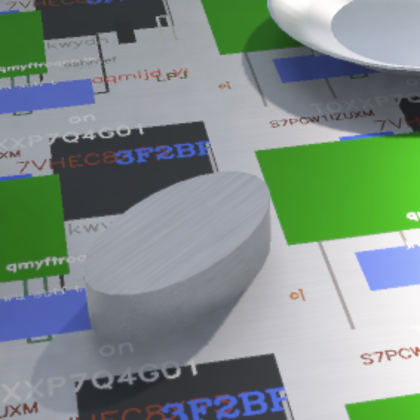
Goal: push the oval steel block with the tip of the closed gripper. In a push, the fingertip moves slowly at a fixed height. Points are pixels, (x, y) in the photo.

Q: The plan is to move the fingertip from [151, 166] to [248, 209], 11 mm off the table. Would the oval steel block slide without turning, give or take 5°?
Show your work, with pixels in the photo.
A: In the photo, it goes mostly right.
The center of mass is at [181, 252].
The push's line passes above the center of mass.
Pushing right, above the center of mass, turns it clockwise.
Answer: No.
